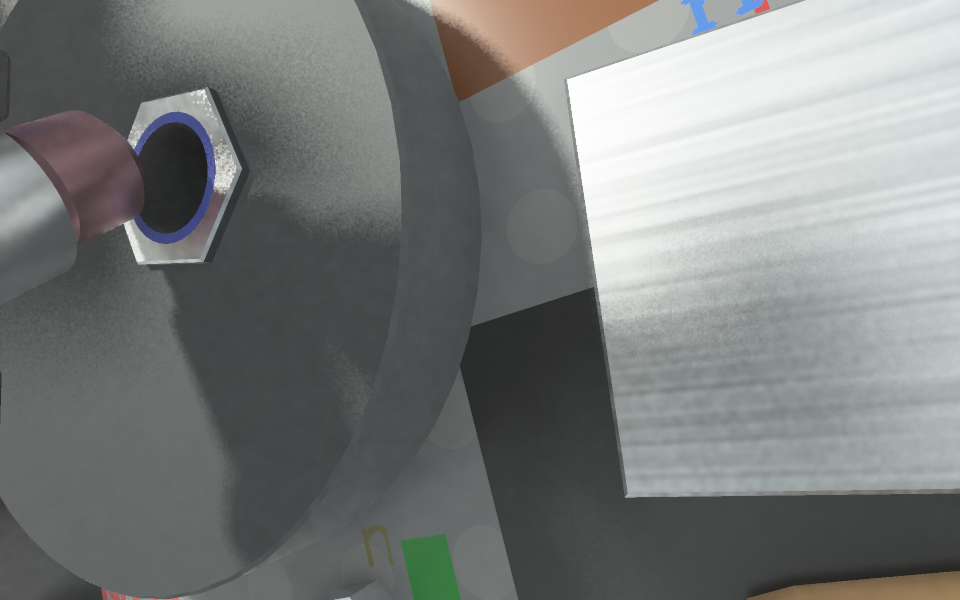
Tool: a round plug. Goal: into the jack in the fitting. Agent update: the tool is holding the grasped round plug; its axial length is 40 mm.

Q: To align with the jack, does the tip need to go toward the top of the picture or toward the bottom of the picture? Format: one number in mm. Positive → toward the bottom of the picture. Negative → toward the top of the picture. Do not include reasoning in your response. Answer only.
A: 0.4

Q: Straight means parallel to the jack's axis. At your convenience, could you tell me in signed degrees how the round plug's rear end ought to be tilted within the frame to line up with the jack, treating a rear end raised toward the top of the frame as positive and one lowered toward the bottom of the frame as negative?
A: +31°

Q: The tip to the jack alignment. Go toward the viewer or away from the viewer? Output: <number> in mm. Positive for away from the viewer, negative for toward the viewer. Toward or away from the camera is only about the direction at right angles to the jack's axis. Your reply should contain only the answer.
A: -5.7

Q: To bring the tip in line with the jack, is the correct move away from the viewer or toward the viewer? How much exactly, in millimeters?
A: 5.7 mm toward

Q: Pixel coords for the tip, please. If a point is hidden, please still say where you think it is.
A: [114, 162]

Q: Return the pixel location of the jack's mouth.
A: [169, 178]

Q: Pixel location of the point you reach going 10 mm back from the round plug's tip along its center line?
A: [44, 188]

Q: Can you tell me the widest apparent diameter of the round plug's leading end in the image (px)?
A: 86

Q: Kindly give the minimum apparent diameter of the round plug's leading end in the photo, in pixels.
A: 45

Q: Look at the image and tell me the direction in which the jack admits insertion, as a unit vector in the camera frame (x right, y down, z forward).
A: [0.45, 0.03, 0.89]

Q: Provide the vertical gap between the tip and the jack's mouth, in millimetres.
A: 4.3

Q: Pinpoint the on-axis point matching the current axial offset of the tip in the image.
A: [139, 171]

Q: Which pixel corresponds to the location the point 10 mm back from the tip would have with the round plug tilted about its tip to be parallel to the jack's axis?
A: [32, 143]

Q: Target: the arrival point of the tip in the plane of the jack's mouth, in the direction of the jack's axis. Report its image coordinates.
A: [144, 169]

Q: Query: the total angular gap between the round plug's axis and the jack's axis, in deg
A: 32
